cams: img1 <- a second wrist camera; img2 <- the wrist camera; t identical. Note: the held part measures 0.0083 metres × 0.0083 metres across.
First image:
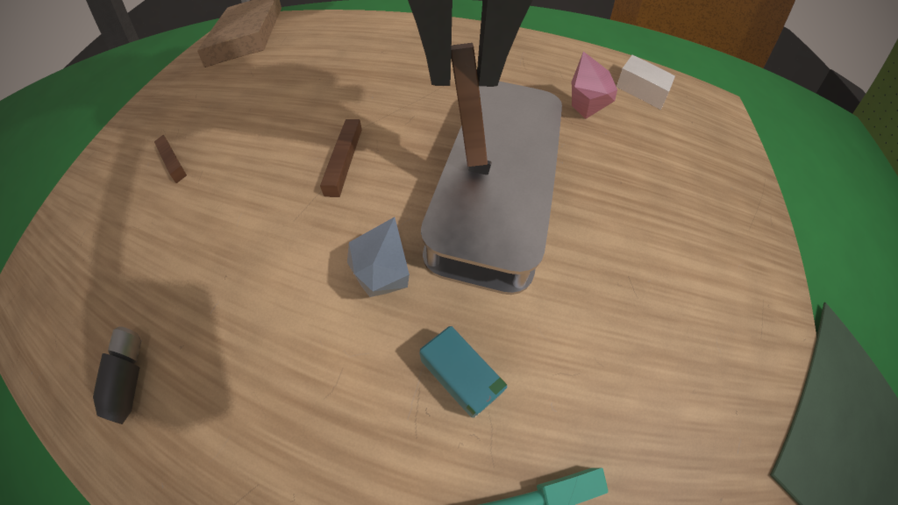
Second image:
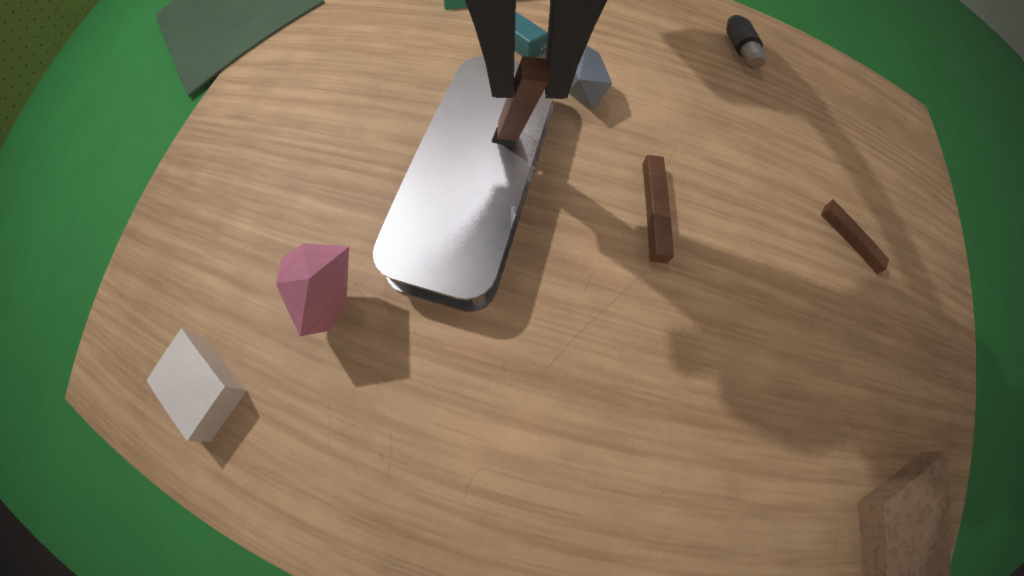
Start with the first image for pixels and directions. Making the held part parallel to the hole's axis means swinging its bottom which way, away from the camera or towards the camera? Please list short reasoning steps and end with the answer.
If it were straight, the held part would be seen about 46° from end-on
It's seen about 61° from end-on
Its upper end leans 61 - 46 = 15° away from the camera, so its bottom points towards the camera
So: away

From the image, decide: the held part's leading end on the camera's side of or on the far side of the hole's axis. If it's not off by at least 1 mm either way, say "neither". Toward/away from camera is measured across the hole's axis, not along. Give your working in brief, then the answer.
The first image: bottom at (477, 160), hole at (480, 166)
The second image: bottom at (508, 130), hole at (504, 136)
Let g be the gap along the axis, d the offset away from the first image's camera, and s the offset to the right in the first image
s ≈ -1.5 mm
In the first image it looks 2.1 mm out along the axis: 0.71 g + 0.71 d = 2.1
In the second image it looks 2.5 mm out along the axis: 0.62 g - 0.78 d + 0.11 s = 2.5
Solving: g = 3.6 mm, d = -0.6 mm
So: neither

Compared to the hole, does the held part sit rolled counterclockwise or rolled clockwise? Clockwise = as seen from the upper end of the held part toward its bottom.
counterclockwise

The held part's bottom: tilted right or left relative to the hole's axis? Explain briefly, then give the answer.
Bottom at (477, 160)
30 mm back along its center line: (468, 91)
If it were straight, that would be at (482, 100)
The difference has a component of 16.1 px left
At about 2.78 px/mm, that's 16.1 / 2.78 = 5.8 mm
Its upper end leans asin(5.8 / 30) = 11° that way, so its bottom points right
So: right

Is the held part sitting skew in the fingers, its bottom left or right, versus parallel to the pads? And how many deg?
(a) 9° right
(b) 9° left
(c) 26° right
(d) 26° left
a
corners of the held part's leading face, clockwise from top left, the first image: (466, 156), (486, 154), (487, 164), (467, 166)
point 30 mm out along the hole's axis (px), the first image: (486, 108)
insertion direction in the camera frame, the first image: [0.00, 0.55, 0.83]
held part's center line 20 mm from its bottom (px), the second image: (517, 108)
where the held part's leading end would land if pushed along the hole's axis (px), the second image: (508, 135)
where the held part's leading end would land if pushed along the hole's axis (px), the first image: (476, 166)

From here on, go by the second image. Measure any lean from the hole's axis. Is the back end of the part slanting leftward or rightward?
It slants rightward.

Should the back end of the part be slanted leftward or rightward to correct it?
It should be slanted leftward.

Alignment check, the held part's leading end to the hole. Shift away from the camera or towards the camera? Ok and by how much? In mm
towards, 0.4 mm

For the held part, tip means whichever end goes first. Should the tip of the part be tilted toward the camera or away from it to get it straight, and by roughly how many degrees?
Toward the camera, 15°

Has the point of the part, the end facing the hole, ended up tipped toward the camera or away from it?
Away from it
